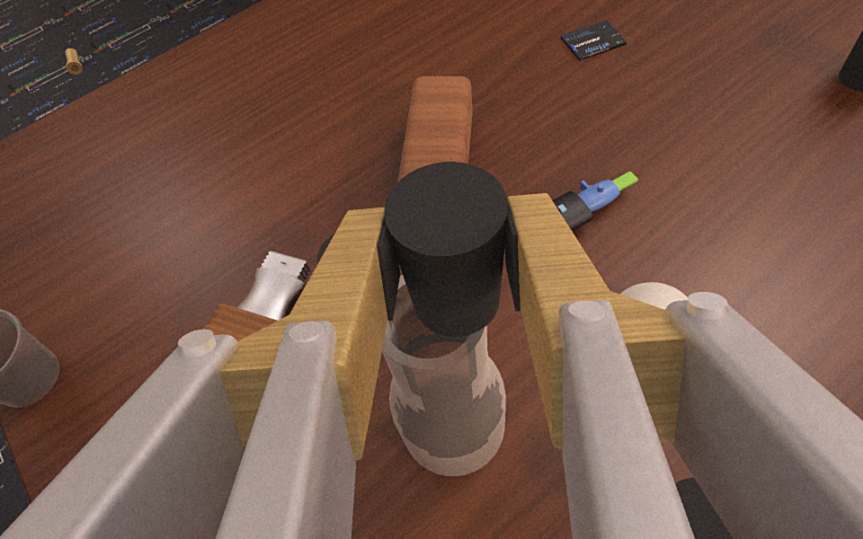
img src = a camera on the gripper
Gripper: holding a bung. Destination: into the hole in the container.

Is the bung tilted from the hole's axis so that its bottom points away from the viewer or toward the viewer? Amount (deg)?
3° toward
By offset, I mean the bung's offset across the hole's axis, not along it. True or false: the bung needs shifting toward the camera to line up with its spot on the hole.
False
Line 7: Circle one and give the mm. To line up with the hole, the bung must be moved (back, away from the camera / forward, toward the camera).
Back, away from the camera, 1 mm
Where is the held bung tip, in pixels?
(456, 298)
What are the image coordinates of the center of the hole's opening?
(429, 315)
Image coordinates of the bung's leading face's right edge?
(498, 291)
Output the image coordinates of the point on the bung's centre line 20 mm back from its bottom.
(450, 252)
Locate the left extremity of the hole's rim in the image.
(384, 323)
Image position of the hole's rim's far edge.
(423, 277)
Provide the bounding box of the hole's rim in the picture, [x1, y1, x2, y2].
[384, 276, 474, 358]
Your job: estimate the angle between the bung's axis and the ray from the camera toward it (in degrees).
32
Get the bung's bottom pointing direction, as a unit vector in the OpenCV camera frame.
[0.10, 0.57, 0.82]
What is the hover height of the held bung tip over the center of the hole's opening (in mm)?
9
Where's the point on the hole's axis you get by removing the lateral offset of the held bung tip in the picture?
(425, 300)
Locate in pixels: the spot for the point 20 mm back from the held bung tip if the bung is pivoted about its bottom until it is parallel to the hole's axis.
(451, 256)
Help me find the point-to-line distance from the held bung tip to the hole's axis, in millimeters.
8
